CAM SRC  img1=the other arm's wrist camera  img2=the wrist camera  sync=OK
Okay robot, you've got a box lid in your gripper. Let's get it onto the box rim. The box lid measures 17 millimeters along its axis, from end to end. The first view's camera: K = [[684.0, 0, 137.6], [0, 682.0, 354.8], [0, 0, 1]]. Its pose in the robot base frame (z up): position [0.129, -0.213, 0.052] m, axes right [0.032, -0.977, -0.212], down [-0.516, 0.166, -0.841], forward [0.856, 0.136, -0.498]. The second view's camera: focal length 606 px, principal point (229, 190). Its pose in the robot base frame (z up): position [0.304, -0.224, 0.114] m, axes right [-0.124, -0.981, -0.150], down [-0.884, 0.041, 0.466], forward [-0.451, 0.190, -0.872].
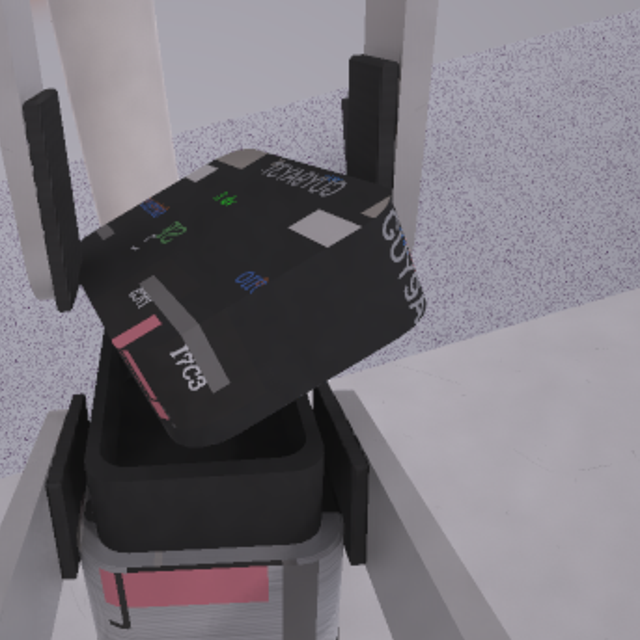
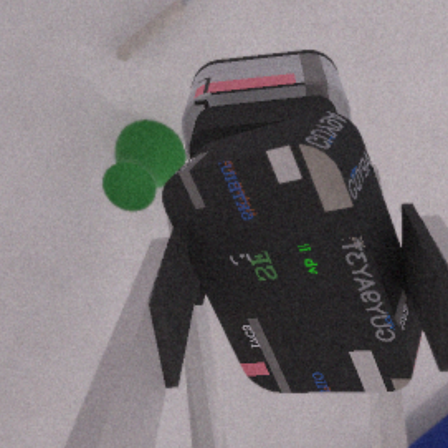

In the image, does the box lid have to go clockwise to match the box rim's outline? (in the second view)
Yes.

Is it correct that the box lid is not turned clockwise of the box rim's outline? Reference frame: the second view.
Yes

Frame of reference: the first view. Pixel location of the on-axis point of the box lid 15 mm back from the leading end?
(200, 238)

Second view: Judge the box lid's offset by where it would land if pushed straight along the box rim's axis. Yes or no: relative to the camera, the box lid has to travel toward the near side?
No

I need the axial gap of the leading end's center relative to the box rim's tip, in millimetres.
11 mm

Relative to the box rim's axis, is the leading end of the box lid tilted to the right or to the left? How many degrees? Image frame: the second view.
right, 21°

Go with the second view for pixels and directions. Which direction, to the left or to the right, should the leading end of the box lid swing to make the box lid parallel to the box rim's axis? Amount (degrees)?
left, 21°

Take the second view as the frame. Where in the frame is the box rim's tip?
(274, 223)

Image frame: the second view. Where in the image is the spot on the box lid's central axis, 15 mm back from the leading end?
(287, 280)

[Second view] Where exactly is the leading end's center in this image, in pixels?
(309, 241)

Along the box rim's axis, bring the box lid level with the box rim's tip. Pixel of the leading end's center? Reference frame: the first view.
(240, 368)

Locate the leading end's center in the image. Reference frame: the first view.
(238, 314)

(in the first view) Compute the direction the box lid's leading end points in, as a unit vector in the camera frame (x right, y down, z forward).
[0.46, 0.77, 0.45]

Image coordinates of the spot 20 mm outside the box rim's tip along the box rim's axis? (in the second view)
(276, 272)

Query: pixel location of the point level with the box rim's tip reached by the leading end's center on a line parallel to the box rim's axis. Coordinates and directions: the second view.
(305, 217)

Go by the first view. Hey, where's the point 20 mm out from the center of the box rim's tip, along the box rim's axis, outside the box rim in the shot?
(188, 269)

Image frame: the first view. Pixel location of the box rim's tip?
(196, 375)

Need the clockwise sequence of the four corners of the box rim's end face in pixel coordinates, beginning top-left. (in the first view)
(106, 312), (277, 298), (331, 469), (80, 484)

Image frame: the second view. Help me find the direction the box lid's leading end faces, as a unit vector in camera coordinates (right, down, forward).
[0.40, -0.46, 0.79]

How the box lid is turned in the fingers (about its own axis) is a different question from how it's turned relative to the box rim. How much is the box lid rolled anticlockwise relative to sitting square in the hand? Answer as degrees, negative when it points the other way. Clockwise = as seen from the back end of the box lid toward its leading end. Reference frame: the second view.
17

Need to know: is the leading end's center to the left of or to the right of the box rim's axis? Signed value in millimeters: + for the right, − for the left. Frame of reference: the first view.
8

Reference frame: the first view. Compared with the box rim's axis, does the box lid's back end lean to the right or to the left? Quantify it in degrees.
left, 21°
